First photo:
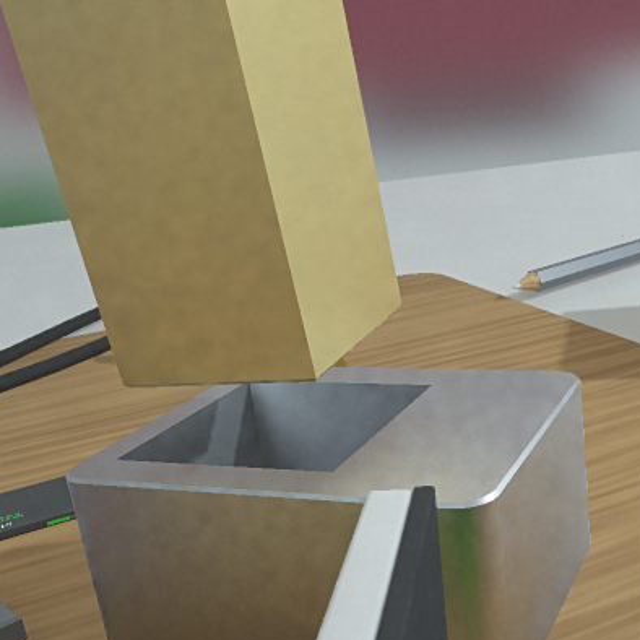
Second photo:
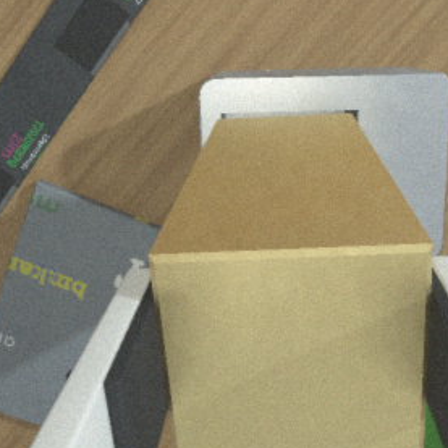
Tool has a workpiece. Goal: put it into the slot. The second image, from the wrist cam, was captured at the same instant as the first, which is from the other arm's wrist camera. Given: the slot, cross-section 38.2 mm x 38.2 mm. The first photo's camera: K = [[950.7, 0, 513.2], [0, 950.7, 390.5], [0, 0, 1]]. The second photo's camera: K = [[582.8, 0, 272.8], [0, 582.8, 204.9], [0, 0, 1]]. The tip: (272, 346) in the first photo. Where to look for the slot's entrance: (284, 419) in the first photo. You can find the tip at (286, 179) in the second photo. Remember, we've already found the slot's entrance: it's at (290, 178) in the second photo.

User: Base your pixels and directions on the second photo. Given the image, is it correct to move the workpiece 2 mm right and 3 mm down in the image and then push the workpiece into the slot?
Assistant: Not yet. Tilt the workpiece's back end 2° right and 4° up in the image, pivoting on its tip. Then make that move, and push it straight in.
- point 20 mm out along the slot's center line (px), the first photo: (265, 304)
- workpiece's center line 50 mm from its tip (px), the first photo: (191, 30)
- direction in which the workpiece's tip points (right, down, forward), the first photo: [0.14, 0.92, 0.37]
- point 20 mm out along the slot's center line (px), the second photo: (295, 196)
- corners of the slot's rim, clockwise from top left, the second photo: (220, 113), (358, 109), (356, 240), (226, 244)
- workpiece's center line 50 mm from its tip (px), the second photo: (290, 259)
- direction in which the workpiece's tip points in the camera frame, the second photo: [0.01, -0.34, 0.94]
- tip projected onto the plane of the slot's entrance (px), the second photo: (284, 169)
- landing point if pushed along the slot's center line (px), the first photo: (283, 413)
